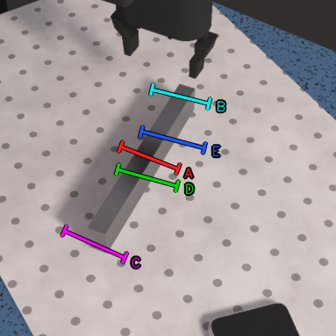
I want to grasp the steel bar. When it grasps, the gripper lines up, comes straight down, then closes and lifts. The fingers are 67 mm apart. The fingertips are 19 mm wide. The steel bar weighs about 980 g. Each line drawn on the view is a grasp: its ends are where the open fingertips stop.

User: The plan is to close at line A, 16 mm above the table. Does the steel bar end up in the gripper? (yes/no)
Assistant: yes
